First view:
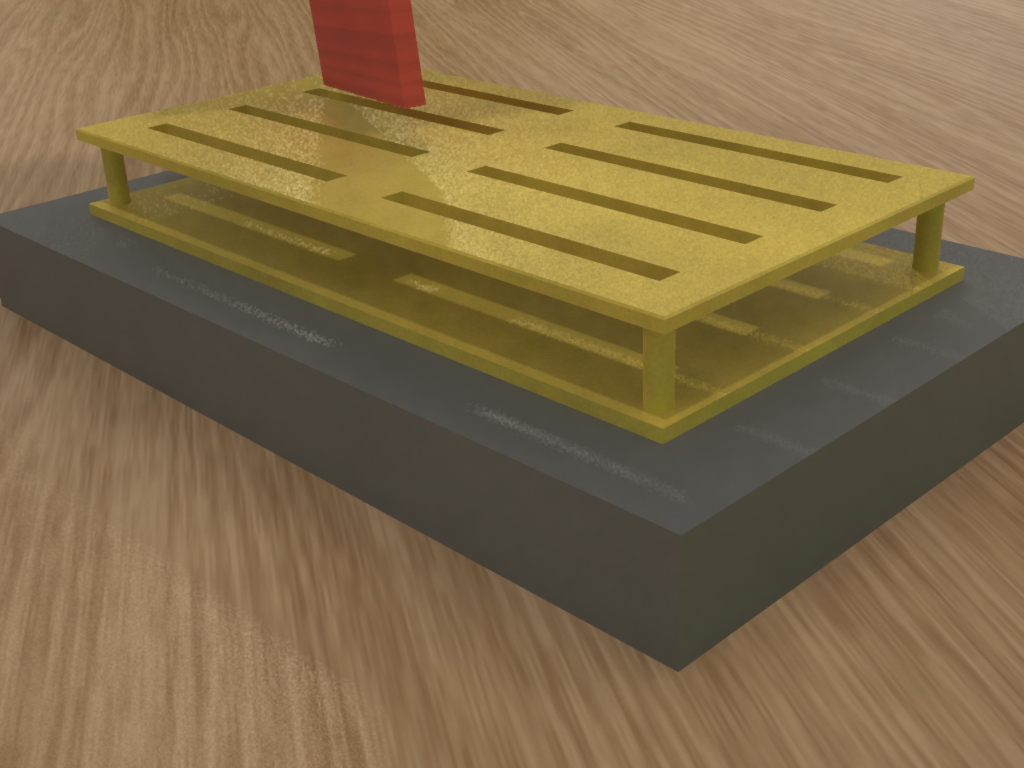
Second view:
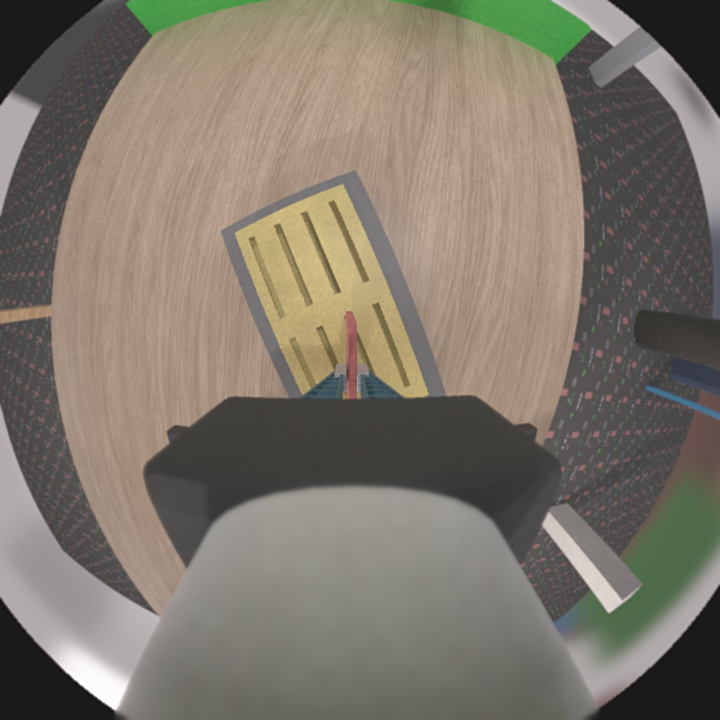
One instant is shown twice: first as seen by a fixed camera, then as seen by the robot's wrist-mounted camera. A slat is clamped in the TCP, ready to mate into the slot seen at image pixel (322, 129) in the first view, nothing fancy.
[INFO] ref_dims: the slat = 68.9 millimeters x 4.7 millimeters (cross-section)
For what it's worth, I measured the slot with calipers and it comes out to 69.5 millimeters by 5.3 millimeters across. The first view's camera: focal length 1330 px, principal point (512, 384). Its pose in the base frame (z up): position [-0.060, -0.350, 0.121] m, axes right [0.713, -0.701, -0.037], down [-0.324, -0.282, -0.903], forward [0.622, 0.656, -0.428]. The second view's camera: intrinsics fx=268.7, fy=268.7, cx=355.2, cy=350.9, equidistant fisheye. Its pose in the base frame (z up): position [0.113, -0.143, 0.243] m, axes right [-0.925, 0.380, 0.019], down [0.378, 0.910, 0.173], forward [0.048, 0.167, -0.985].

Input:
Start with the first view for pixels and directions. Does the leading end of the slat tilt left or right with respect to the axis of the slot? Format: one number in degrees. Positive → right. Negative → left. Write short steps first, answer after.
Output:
Leading end at (370, 94)
10 mm back along its center line: (362, 50)
If it were straight, that would be at (366, 50)
The difference has a component of 3.4 px left
At about 4.42 px/mm, that's 3.4 / 4.42 = 0.8 mm
Its back end leans asin(0.8 / 10) = 5° that way, so its leading end points right
=> 5
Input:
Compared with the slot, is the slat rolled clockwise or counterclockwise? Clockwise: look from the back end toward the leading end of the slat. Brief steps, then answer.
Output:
Across its leading end, its midline runs from (360, 96) to (379, 92)
Matched to the slot, that would run from (362, 96) to (377, 92)
So it's rolled about 22° clockwise
=> clockwise
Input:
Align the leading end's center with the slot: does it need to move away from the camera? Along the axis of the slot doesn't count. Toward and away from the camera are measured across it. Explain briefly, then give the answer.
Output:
Leading end at (370, 94), slot at (322, 129)
Gap along the axis ≈ 6.9 mm
Pushed straight in, it lands at (372, 123)
Its miss has a component of 1.8 px away from the camera
Scale that way ≈ 1.07 px/mm
Offset = 1.8 / 1.07 = 1.7 mm
=> no
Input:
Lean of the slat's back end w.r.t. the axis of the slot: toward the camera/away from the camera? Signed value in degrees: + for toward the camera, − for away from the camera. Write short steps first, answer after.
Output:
Leading end at (370, 94)
10 mm back along its center line: (362, 50)
If it were straight, that would be at (366, 50)
The difference has a component of 0.9 px away from the camera
At about 0.87 px/mm, that's 0.9 / 0.87 = 1.0 mm
Its back end leans asin(1.0 / 10) = 6° that way, so its leading end points toward the camera
=> -6
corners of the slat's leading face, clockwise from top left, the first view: (323, 85), (341, 82), (426, 105), (404, 108)
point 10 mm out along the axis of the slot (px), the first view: (317, 85)
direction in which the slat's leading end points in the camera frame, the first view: [0.13, 0.93, 0.34]
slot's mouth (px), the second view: (364, 357)
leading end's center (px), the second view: (349, 357)
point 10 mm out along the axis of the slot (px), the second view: (365, 360)
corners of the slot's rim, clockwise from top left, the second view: (343, 316), (350, 313), (384, 396), (378, 398)
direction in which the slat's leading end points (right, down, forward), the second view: [-0.07, -0.29, 0.95]
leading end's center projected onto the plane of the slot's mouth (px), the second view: (349, 356)
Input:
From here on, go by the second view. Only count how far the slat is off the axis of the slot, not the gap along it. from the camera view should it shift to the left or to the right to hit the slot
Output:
to the right
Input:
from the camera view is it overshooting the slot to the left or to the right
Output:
to the left
